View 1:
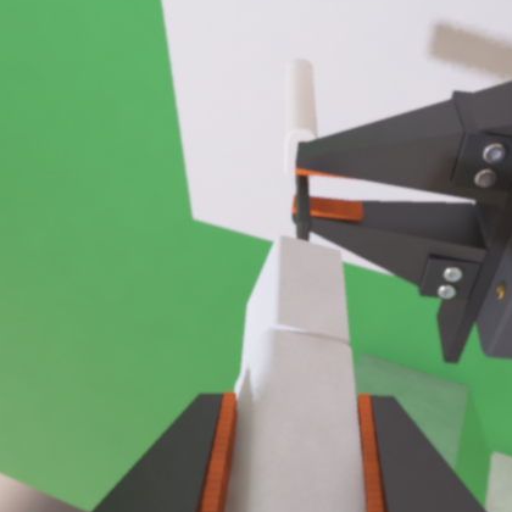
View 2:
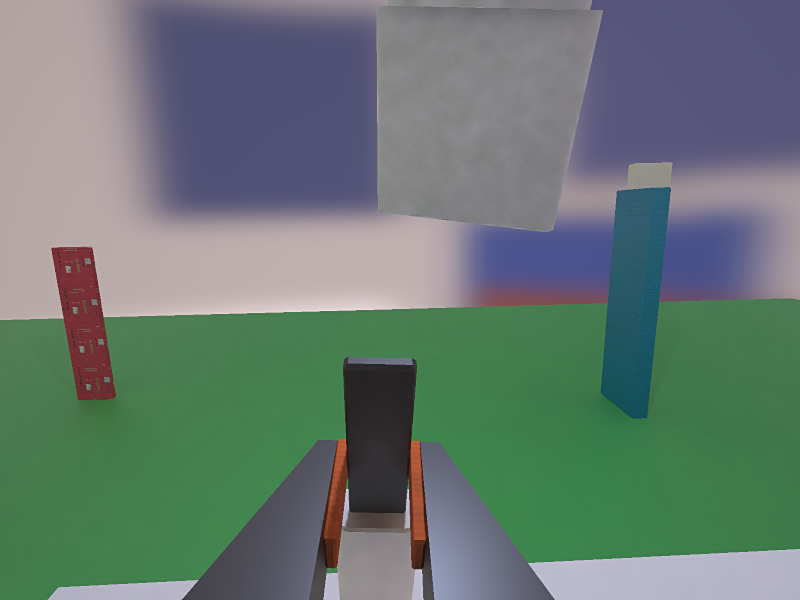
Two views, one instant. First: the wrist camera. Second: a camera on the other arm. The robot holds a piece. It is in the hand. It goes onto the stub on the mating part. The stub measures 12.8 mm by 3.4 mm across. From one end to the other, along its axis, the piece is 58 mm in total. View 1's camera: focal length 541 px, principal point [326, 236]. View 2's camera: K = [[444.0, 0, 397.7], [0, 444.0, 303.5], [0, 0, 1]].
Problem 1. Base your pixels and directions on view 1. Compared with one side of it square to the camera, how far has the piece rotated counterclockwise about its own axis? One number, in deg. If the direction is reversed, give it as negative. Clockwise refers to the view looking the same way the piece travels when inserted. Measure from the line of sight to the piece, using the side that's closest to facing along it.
-18
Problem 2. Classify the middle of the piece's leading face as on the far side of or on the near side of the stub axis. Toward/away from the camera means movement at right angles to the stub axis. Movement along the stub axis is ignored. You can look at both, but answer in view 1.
near side
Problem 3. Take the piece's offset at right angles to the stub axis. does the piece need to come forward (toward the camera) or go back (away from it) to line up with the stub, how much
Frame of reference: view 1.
back, 13 mm
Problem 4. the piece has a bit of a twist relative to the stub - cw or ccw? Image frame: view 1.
cw
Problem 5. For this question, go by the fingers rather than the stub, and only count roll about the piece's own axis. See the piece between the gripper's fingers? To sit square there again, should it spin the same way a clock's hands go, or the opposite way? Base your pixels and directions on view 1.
It should spin the opposite way to a clock's hands, by 19°.
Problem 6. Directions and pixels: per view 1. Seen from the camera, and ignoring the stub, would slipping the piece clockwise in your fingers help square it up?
No
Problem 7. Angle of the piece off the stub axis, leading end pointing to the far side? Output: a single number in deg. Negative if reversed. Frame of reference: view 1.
-1
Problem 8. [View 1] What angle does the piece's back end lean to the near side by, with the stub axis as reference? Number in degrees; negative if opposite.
-1
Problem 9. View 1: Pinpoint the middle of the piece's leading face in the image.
[292, 279]
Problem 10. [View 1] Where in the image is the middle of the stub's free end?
[303, 242]
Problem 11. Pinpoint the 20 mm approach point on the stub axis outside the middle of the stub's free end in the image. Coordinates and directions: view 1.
[305, 295]
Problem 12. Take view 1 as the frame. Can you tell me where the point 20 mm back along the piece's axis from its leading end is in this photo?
[291, 353]
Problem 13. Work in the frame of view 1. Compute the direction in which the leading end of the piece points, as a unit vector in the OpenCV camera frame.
[-0.04, -0.66, 0.75]
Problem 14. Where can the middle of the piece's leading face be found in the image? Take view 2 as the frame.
[468, 204]
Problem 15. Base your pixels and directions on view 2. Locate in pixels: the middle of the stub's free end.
[380, 360]
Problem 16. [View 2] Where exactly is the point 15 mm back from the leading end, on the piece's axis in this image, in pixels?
[480, 92]
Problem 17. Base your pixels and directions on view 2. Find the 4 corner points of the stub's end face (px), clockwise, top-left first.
[347, 356], [412, 357], [413, 365], [346, 363]
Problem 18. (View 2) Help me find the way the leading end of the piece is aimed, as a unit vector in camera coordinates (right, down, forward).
[-0.02, 0.84, 0.55]
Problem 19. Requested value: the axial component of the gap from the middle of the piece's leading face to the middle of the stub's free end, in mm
27 mm
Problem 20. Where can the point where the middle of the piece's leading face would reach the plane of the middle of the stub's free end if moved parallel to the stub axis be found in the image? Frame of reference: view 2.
[449, 348]
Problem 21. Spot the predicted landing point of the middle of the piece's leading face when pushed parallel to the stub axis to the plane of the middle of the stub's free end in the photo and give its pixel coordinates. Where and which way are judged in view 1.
[292, 205]
